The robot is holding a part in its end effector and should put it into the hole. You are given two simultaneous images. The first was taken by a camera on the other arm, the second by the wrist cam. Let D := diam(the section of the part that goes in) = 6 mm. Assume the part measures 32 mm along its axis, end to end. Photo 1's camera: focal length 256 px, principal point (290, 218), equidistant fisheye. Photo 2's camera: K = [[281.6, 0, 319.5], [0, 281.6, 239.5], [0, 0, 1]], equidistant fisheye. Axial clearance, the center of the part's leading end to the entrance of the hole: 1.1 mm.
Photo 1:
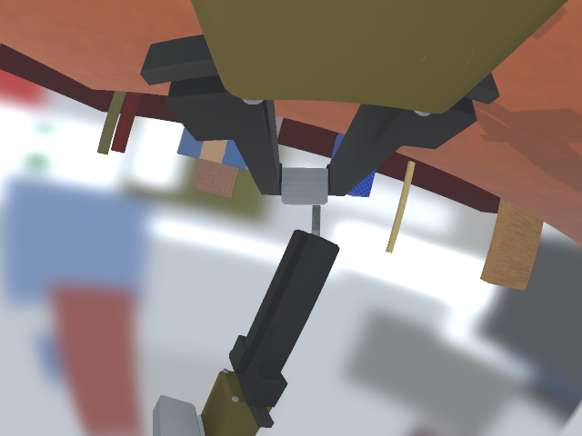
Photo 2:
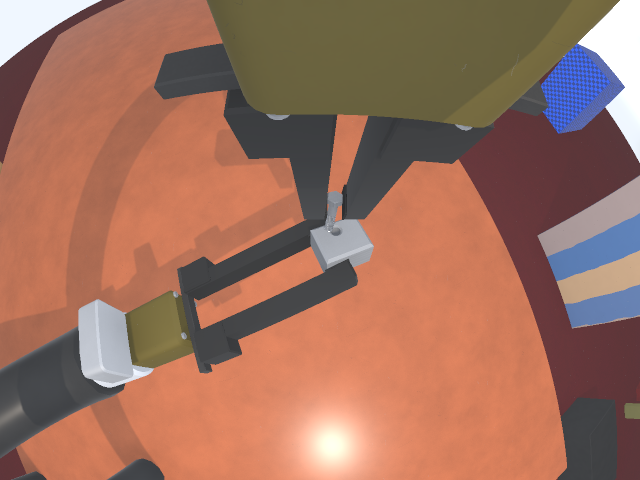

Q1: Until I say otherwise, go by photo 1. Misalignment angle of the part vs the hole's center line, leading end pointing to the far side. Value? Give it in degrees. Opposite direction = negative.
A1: -6

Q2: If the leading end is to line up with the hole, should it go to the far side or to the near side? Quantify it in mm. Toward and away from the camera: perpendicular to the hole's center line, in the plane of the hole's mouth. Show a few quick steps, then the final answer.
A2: Photo 1: leading end at (316, 205), hole at (312, 203)
Photo 2: leading end at (328, 228), hole at (335, 230)
Let g be the gap along the axis, d the offset away from photo 1's camera, and s the offset to the right in photo 1
s ≈ 2.9 mm
In photo 1 it looks 1.3 mm out along the axis: 1.0 g - 0.05 d = 1.3
In photo 2 it looks -4.9 mm across the axis (right is positive): 0.81 d - 0.58 s = -4.9
Solving: g = 1.1 mm, d = -4.0 mm
Final answer: far side, 4.0 mm

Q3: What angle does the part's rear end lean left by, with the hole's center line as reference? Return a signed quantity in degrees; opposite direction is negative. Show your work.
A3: Leading end at (316, 205)
10 mm back along its center line: (316, 220)
If it were straight, that would be at (316, 220)
The difference has a component of 0.0 px left
At about 1.5 px/mm, that's 0.0 / 1.5 = 0.0 mm
Its rear end leans asin(0.0 / 10) = 0° that way
Final answer: 0

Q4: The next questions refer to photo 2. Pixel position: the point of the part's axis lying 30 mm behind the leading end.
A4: (334, 198)

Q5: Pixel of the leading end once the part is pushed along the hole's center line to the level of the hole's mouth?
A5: (328, 229)

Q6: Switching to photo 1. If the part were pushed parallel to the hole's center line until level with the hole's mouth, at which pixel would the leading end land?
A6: (316, 204)

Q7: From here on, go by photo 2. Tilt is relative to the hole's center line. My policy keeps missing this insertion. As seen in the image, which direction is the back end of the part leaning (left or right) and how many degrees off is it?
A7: Right, 5 degrees

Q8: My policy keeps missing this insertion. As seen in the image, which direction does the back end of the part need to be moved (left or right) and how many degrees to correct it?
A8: Left, 5 degrees

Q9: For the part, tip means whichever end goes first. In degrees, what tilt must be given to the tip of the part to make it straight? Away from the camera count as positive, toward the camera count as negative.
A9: +3°

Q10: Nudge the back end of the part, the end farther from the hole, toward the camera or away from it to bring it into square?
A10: Toward the camera
